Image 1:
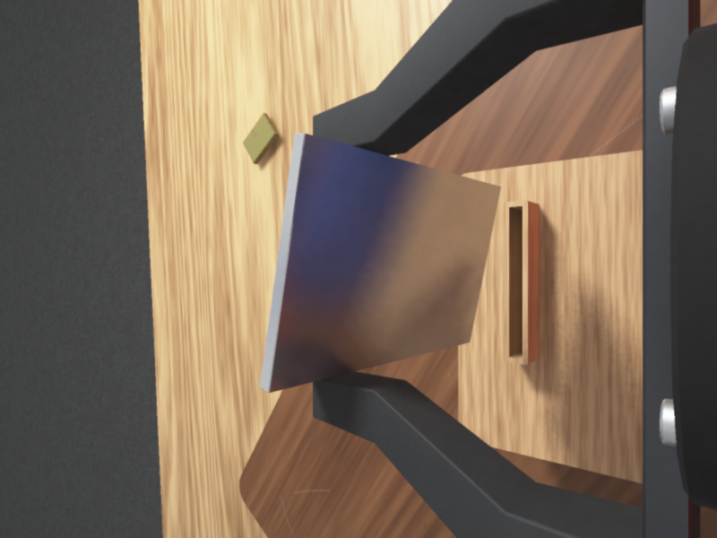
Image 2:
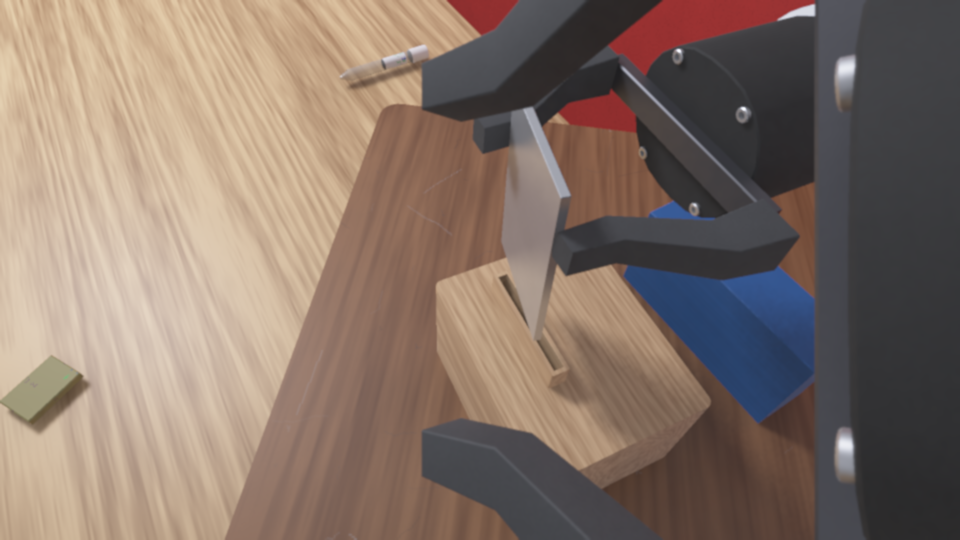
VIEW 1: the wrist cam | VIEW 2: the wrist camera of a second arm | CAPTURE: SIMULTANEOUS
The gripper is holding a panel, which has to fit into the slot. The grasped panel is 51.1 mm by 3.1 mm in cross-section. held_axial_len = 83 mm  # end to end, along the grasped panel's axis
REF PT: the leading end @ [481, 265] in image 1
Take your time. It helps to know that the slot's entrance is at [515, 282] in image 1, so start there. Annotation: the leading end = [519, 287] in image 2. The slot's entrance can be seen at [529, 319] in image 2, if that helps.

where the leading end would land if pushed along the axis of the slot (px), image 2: [515, 312]
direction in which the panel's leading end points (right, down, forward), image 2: [-0.02, 0.58, 0.81]
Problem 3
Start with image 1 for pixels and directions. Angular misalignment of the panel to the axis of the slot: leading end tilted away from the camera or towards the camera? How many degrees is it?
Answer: towards, 2 degrees
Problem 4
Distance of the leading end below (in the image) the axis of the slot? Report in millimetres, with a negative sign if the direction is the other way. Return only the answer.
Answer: -6
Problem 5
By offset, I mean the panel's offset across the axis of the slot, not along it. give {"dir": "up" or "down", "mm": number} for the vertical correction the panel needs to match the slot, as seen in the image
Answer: {"dir": "down", "mm": 6}
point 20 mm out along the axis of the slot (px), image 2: [535, 294]
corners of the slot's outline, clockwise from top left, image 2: [498, 277], [507, 273], [563, 366], [554, 371]
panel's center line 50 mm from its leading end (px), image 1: [385, 265]
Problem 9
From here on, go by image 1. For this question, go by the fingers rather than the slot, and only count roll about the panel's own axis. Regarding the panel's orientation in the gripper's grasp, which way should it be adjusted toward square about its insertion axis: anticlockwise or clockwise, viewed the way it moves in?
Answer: Anticlockwise
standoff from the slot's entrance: 19 mm
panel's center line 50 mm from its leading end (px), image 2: [530, 208]
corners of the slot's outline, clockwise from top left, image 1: [508, 207], [522, 206], [522, 358], [508, 357]
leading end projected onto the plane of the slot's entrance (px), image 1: [504, 265]
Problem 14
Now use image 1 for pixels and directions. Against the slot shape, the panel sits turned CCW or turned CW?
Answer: CW
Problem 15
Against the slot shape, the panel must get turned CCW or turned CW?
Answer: CCW
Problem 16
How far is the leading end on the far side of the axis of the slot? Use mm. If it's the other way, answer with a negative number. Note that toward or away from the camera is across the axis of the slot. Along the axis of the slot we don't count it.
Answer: 4
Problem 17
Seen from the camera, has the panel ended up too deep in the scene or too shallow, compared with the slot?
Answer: Too deep
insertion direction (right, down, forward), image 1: [0.62, 0.00, 0.78]
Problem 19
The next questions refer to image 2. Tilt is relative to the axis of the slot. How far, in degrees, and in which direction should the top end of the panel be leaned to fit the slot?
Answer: 2° to the right
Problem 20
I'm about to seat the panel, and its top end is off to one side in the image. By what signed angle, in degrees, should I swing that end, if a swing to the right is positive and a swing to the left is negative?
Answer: 2°
